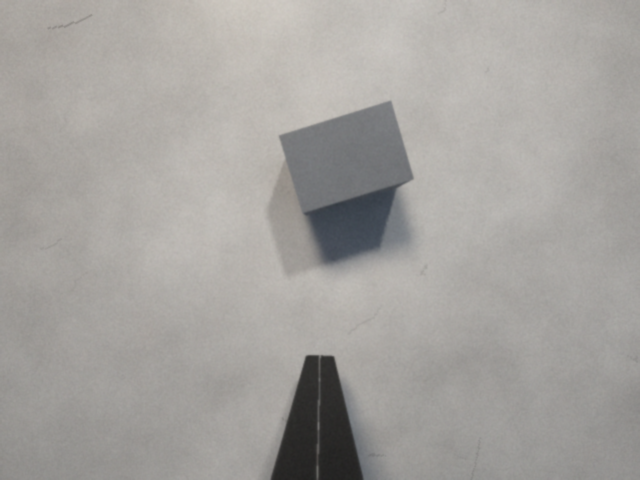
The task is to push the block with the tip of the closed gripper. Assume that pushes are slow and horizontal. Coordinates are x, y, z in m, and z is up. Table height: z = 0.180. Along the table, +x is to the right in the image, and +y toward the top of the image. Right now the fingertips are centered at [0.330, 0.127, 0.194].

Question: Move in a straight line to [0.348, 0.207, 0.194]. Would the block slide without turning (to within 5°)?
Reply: No

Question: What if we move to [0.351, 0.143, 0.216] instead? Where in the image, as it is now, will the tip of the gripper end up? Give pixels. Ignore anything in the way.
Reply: [393, 342]

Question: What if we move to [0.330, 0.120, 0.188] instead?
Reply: [320, 374]

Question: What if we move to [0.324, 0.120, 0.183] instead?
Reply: [304, 368]

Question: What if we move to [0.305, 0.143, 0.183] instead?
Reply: [256, 310]
